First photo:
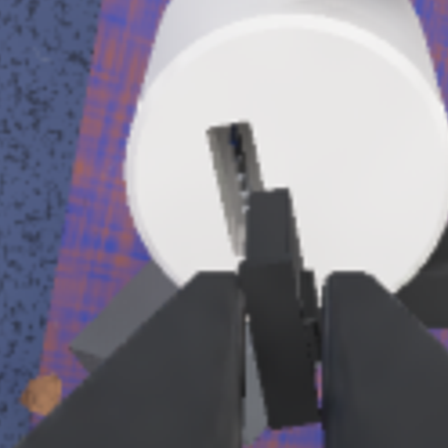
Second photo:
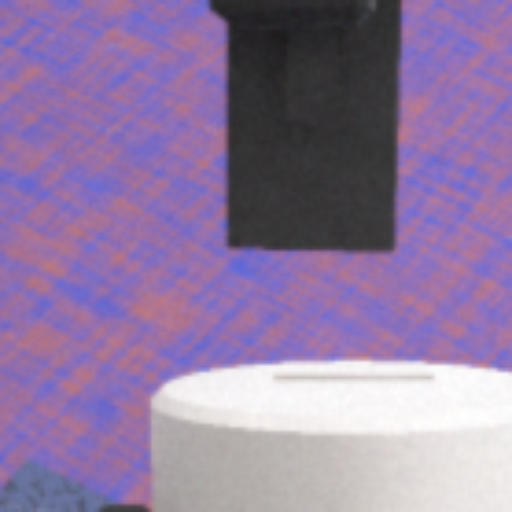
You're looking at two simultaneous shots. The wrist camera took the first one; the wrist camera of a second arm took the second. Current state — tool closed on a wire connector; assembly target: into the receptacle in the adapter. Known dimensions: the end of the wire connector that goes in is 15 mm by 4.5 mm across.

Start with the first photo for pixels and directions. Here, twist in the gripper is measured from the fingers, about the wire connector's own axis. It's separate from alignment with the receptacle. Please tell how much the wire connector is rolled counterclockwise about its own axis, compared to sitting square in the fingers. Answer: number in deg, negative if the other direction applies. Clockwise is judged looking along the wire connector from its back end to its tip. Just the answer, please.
10
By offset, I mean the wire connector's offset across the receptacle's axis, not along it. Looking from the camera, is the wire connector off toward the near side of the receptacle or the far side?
Far side
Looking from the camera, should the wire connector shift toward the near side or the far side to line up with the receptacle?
Near side
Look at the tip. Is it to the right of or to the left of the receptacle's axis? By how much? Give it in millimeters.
Right, 4.5 mm
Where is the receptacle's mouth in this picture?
(241, 190)
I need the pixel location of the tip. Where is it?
(280, 255)
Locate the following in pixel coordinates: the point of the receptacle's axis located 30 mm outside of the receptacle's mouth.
(233, 299)
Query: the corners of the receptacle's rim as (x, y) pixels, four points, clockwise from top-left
(205, 127), (250, 119), (277, 250), (233, 257)
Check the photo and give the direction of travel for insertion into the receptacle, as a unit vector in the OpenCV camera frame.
[-0.02, -0.42, 0.91]
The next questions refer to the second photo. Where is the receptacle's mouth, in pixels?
(352, 377)
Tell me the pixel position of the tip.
(311, 249)
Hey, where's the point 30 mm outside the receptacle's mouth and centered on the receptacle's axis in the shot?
(352, 43)
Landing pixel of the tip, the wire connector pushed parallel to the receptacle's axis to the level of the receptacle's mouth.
(312, 383)
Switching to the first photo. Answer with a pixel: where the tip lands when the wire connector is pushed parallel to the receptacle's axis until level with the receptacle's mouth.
(281, 214)
